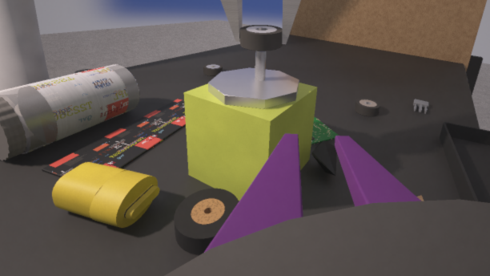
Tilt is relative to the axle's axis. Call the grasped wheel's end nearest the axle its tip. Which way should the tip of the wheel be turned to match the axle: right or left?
Left
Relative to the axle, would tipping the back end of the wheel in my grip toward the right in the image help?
Yes
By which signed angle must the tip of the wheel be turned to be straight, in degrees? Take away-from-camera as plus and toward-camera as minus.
-4°
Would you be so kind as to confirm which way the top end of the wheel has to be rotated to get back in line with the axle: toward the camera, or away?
Away
